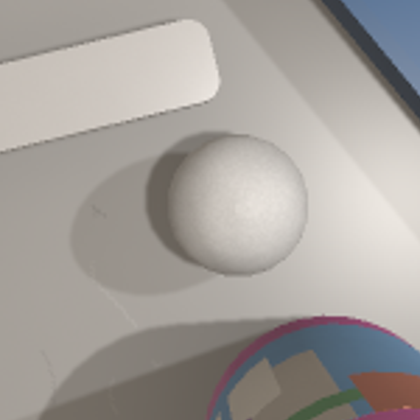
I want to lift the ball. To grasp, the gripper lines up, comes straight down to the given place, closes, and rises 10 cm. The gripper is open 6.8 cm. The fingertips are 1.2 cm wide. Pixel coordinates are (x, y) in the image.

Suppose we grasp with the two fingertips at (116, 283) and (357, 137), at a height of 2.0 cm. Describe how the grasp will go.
It's held firmly, and lifts cleanly.
